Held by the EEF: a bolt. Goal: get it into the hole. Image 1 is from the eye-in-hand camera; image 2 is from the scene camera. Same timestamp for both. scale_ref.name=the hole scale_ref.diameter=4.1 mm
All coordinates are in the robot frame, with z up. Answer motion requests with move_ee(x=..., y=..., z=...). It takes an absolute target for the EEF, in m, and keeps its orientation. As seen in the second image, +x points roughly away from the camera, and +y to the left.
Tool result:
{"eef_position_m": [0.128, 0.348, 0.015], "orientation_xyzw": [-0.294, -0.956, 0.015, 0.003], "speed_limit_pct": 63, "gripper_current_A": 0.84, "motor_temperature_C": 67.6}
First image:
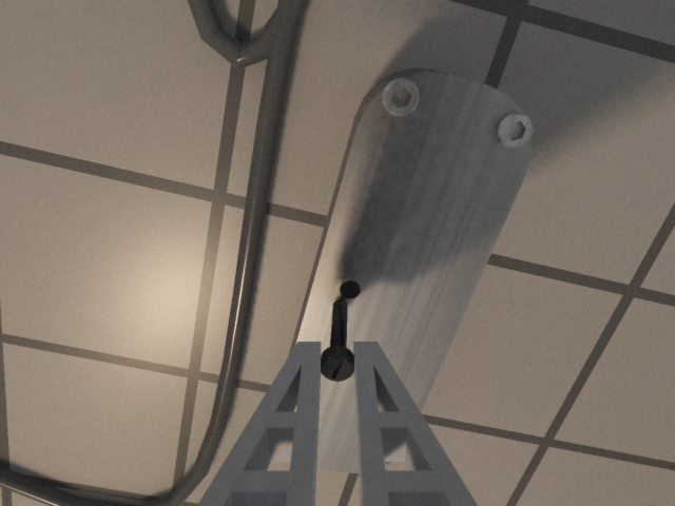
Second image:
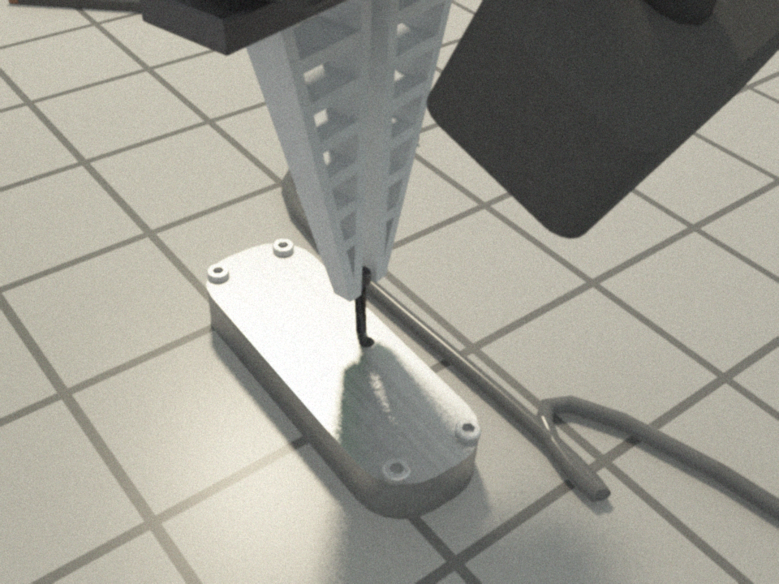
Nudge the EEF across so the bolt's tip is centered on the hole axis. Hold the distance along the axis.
move_ee(x=0.125, y=0.346, z=0.015)
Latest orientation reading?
[-0.294, -0.956, 0.015, 0.003]
